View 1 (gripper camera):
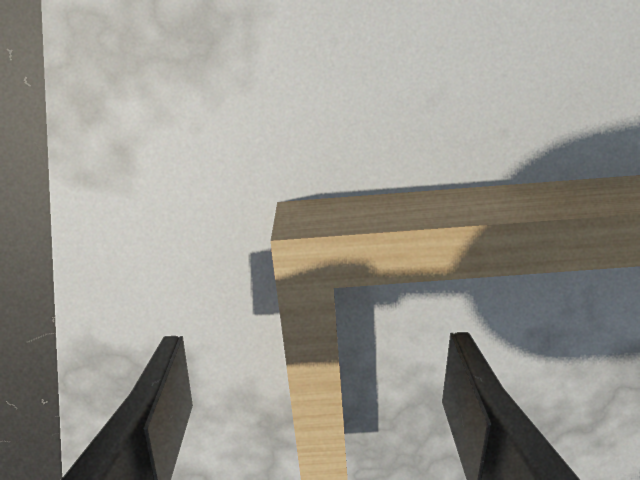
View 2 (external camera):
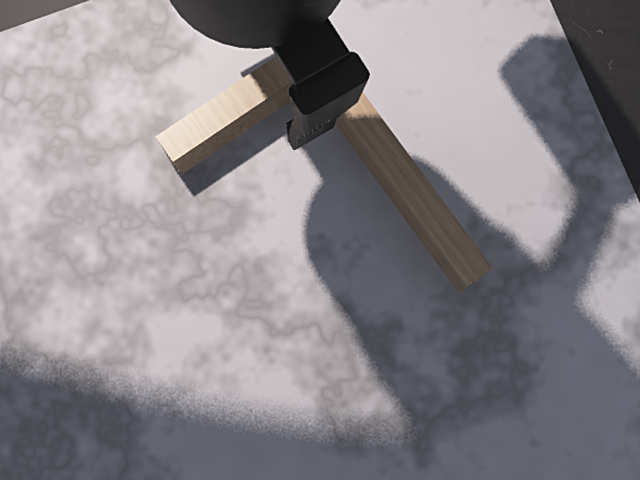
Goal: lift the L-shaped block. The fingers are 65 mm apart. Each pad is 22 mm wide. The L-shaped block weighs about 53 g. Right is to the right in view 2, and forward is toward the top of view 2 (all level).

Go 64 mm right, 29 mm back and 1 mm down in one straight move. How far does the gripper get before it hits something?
All the way
